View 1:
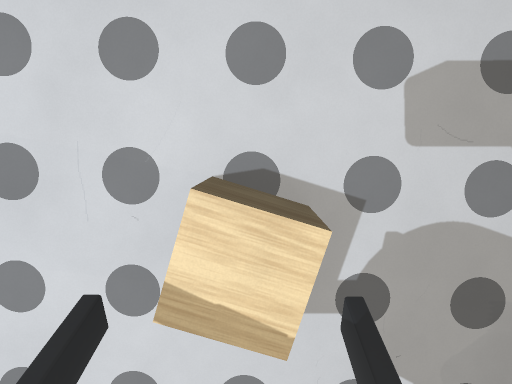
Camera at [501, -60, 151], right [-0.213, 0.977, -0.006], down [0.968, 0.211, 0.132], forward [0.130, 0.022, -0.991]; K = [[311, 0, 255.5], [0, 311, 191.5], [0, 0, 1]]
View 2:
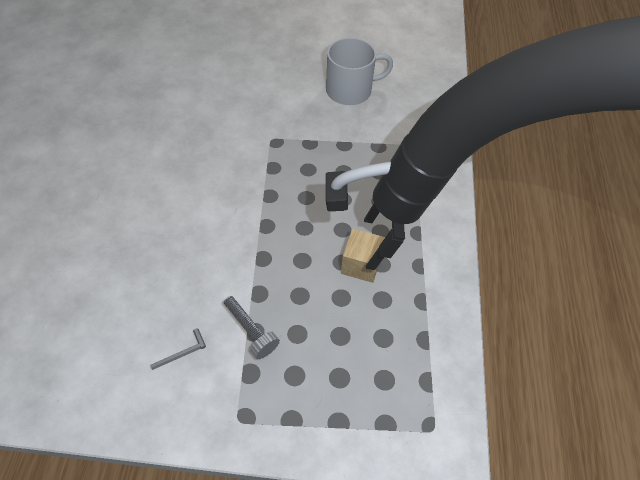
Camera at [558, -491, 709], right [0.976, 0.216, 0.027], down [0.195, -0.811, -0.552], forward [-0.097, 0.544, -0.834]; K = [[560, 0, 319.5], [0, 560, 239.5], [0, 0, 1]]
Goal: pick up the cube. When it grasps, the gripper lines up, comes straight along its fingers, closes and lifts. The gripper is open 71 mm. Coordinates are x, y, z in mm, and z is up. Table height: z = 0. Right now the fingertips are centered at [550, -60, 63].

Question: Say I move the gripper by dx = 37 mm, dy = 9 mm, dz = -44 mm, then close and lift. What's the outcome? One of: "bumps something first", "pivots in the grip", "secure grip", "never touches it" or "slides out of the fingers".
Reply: never touches it

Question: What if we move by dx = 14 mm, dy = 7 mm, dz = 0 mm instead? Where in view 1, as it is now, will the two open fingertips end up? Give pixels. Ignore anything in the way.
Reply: [119, 358] and [351, 360]

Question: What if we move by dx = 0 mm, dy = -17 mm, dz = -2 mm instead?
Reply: [51, 297] and [284, 298]

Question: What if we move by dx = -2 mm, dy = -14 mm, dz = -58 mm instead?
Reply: [136, 241] and [283, 242]

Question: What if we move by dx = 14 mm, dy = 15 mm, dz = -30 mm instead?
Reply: [173, 312] and [349, 314]
